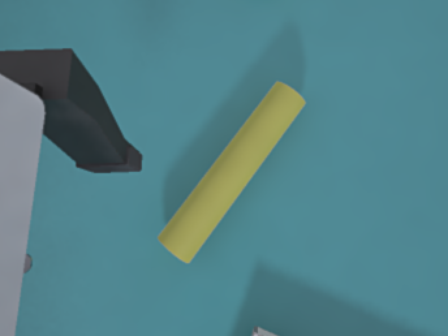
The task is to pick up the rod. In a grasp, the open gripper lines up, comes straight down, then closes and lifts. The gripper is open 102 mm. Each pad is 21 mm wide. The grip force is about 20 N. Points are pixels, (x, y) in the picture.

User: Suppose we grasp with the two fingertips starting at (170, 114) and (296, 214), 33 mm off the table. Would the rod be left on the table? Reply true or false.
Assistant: true
